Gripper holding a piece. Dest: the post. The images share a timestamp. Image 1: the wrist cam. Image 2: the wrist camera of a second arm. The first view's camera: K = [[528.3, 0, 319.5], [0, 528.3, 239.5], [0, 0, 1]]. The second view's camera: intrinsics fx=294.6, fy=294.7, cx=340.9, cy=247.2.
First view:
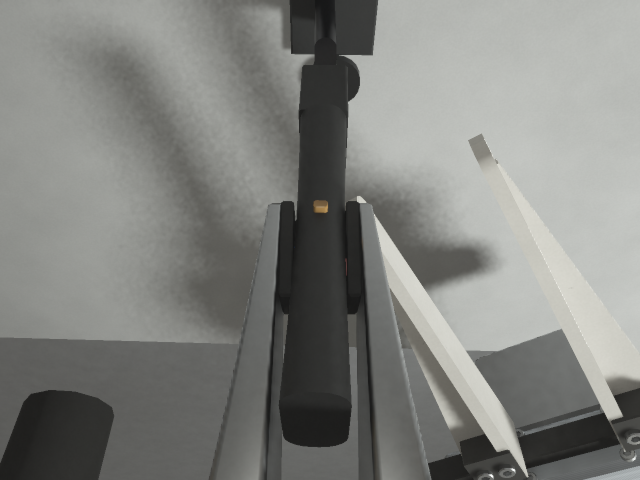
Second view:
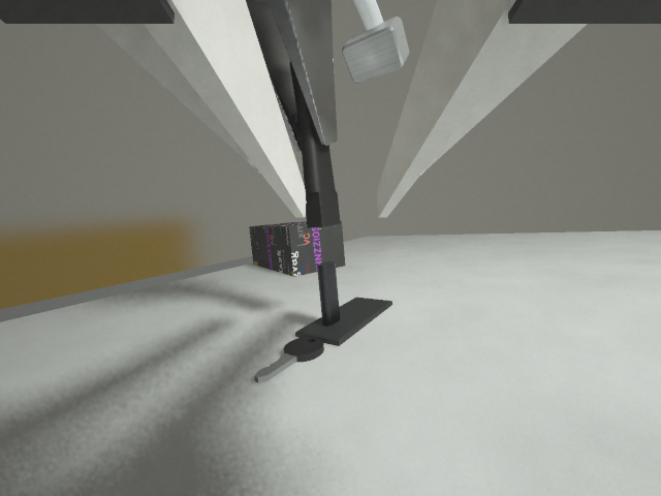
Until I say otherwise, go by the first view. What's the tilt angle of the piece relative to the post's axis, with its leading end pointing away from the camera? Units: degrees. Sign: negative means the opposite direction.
0
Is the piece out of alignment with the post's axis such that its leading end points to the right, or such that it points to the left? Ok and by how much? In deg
right, 1 degree
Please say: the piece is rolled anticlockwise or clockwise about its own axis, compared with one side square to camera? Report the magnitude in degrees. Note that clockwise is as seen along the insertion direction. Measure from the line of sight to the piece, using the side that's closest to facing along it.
anticlockwise, 1 degree
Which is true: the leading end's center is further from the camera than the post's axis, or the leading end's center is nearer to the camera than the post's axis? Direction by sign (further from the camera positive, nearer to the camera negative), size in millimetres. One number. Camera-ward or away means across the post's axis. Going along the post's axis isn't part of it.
-2
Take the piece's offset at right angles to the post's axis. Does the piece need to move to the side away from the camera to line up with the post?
Yes
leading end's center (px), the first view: (324, 96)
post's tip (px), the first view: (325, 59)
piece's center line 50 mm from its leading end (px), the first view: (320, 248)
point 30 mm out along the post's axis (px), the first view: (326, 125)
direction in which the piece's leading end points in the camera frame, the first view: [0.02, -0.76, 0.65]
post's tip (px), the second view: (326, 263)
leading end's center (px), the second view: (324, 226)
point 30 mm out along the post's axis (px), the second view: (321, 209)
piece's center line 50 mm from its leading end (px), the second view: (314, 133)
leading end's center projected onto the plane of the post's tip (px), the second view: (327, 262)
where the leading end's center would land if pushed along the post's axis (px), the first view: (324, 52)
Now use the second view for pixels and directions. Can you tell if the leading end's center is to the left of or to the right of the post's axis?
right
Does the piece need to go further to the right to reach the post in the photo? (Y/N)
N
